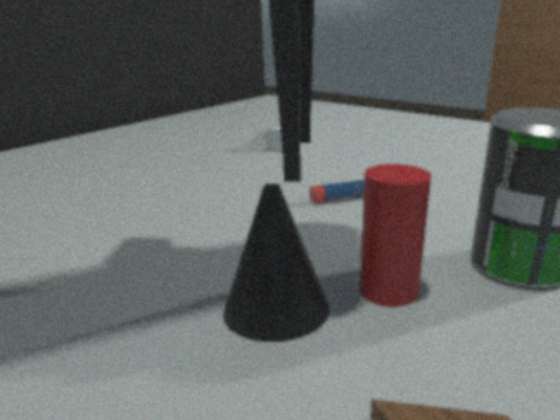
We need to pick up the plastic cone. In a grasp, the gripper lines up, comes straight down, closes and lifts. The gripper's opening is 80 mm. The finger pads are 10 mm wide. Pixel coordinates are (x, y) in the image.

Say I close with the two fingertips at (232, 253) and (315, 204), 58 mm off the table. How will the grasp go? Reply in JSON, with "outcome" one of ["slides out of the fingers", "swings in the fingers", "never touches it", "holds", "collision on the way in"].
{"outcome": "holds"}
